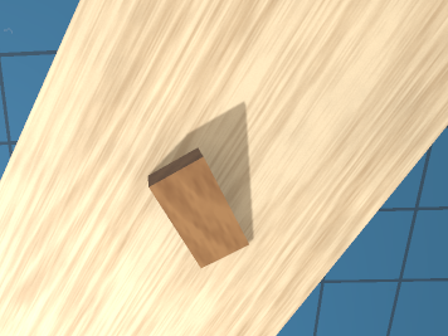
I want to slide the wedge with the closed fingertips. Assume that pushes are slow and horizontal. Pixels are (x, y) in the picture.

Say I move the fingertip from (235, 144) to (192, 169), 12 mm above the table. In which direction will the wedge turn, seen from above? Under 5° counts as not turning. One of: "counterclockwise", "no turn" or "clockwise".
counterclockwise
